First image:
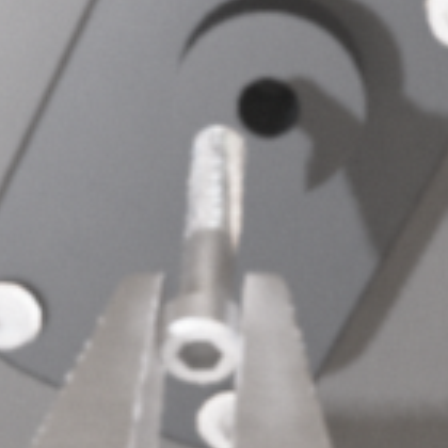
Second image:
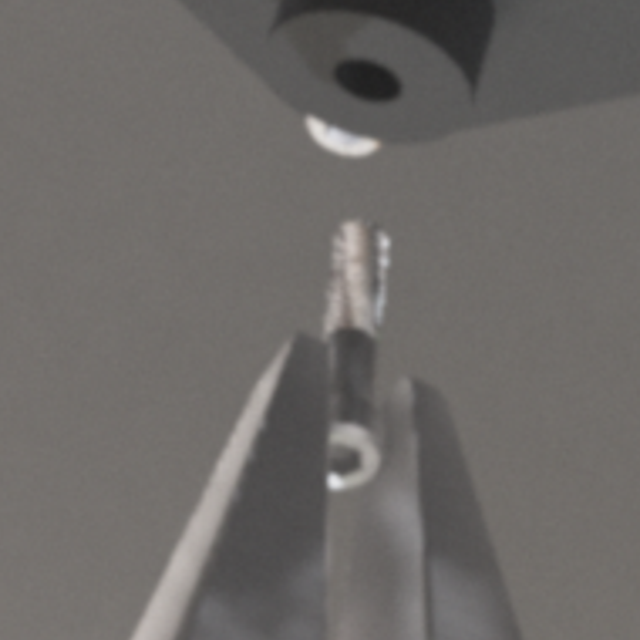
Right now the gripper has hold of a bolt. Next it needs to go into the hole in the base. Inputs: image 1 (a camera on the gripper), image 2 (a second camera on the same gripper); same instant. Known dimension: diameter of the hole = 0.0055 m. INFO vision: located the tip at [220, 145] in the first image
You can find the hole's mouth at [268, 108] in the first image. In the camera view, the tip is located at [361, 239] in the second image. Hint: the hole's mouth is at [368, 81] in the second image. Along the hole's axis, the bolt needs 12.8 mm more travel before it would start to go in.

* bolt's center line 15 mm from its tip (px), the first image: [207, 276]
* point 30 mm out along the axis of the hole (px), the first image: [251, 229]
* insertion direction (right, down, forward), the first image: [-0.02, -0.39, 0.92]
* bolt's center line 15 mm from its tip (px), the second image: [347, 376]
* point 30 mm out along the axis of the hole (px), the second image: [264, 418]
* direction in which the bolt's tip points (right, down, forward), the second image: [0.00, -0.70, 0.71]
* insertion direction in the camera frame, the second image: [0.21, -0.87, 0.45]
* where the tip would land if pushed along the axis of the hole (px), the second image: [401, 103]
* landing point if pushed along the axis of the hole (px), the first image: [229, 100]
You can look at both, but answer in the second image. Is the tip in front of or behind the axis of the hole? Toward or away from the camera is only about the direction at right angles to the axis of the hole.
behind
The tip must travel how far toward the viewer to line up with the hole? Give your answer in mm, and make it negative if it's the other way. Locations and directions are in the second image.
1.6
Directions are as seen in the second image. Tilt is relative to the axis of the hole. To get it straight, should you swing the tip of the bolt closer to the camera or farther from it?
closer
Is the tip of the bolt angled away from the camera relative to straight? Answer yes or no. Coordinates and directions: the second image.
yes
